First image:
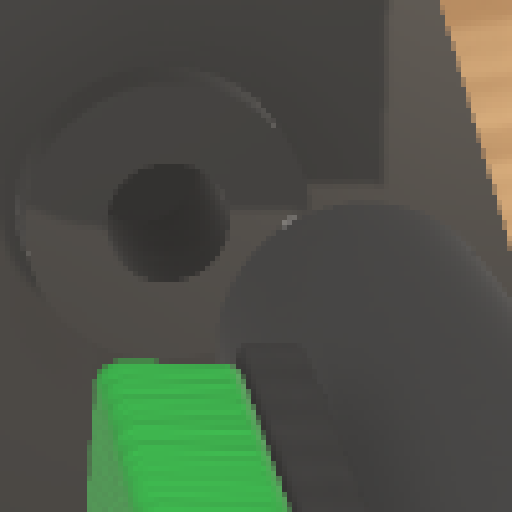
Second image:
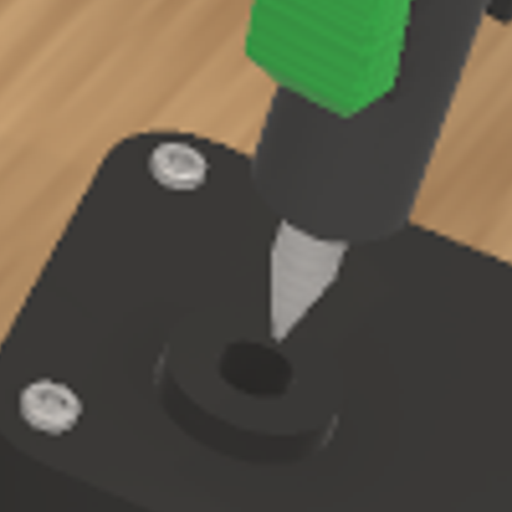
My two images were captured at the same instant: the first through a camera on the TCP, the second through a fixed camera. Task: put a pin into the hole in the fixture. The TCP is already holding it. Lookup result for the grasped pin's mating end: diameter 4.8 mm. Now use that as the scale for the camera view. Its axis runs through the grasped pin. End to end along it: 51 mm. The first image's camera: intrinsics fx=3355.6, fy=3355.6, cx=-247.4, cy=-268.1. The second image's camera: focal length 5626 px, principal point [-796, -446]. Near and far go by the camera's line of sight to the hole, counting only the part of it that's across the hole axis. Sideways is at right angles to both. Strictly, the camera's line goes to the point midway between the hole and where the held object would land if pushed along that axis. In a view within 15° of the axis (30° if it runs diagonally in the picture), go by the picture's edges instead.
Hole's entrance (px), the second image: [255, 369]
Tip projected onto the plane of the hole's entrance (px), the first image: [258, 171]
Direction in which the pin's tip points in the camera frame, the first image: [-0.03, -0.17, 0.98]
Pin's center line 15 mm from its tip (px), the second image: [331, 184]
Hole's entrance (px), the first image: [167, 222]
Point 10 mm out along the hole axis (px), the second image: [289, 271]
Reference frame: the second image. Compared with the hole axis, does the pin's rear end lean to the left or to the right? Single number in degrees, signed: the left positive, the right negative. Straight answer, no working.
0.0
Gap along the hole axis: 7.9 mm
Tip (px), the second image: [277, 336]
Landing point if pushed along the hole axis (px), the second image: [250, 413]
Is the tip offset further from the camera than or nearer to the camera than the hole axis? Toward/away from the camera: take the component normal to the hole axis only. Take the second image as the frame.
Nearer
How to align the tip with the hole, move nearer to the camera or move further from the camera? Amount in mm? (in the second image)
4.9 mm further
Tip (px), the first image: [290, 224]
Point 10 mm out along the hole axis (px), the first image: [202, 293]
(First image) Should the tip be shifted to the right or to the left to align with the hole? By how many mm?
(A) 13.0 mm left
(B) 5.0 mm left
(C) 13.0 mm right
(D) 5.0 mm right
B
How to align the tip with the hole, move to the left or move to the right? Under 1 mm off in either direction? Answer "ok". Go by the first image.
Left
